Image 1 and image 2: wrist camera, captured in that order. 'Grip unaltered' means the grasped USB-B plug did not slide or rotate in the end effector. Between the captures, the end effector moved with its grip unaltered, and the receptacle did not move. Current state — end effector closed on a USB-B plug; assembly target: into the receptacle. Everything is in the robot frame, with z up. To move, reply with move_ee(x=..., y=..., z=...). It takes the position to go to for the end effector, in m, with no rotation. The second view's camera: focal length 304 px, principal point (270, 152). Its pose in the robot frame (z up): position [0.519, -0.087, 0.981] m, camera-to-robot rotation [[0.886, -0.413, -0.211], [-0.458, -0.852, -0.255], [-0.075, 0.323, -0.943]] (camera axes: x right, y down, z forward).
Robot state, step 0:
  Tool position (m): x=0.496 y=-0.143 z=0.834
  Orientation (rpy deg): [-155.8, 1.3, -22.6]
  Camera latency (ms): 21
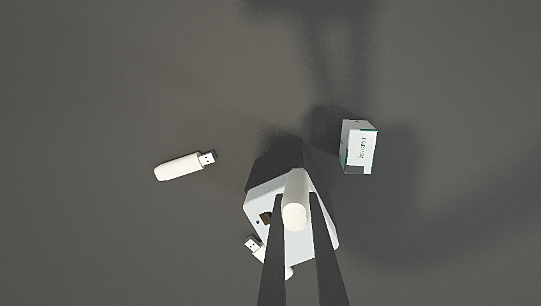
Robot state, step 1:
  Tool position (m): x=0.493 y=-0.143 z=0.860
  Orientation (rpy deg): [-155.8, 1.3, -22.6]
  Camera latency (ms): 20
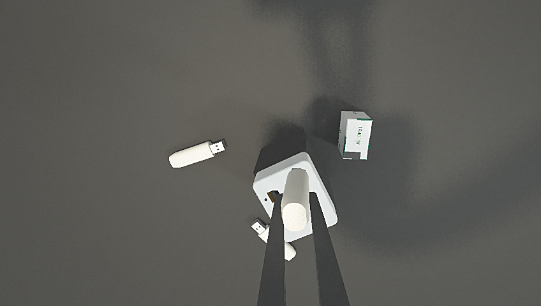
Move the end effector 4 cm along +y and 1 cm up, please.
move_ee(x=0.493, y=-0.103, z=0.870)
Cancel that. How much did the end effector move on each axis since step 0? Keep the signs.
x=-0.003 y=0.000 z=0.026
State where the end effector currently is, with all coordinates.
x=0.493 y=-0.143 z=0.860
